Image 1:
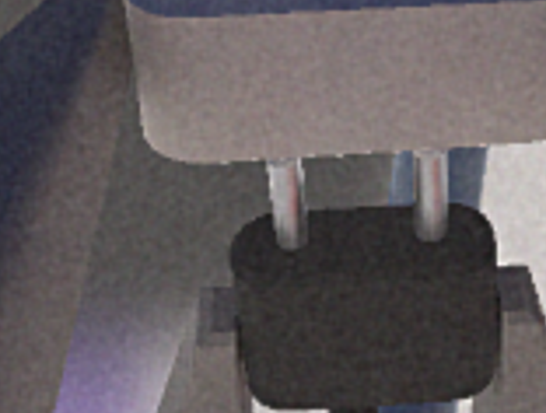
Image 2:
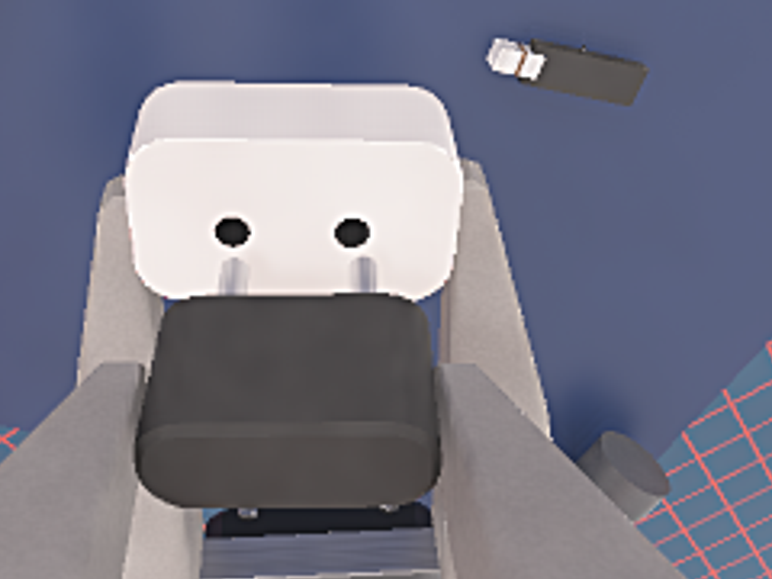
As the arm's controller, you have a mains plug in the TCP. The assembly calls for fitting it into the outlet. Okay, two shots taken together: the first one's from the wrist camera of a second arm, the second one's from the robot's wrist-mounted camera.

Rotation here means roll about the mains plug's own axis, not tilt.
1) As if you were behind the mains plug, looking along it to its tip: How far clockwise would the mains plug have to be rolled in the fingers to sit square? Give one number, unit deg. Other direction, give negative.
3
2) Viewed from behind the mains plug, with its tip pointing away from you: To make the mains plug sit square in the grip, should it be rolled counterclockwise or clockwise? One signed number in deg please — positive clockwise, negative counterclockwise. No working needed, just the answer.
3
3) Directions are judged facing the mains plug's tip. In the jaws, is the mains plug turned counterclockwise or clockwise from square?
Clockwise
